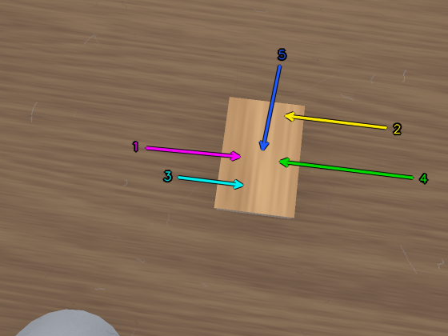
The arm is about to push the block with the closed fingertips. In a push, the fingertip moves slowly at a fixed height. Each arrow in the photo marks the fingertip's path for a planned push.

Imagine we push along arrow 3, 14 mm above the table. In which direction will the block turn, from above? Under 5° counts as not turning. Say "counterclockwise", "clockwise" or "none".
counterclockwise
